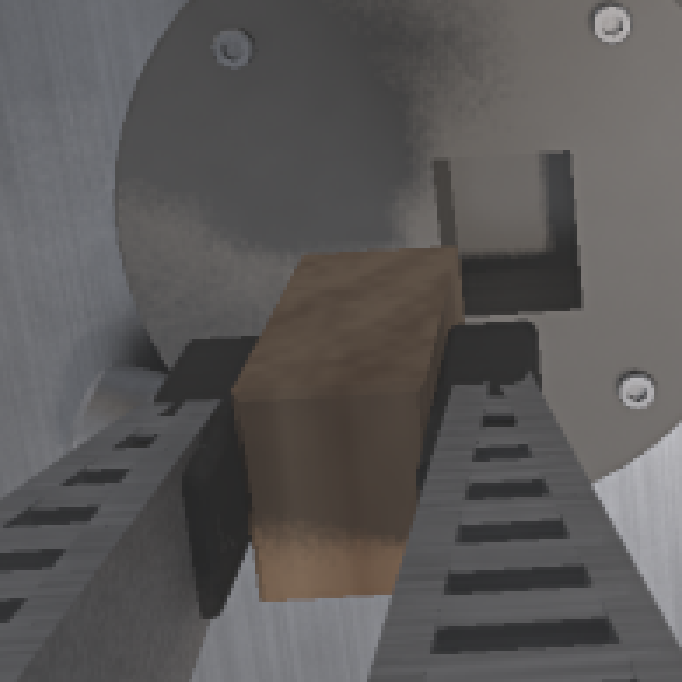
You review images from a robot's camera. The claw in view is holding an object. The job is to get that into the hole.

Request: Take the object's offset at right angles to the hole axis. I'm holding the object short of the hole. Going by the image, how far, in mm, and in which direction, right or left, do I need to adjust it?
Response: 9.5 mm, right
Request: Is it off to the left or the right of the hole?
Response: left
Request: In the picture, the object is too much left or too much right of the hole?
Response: Too much left
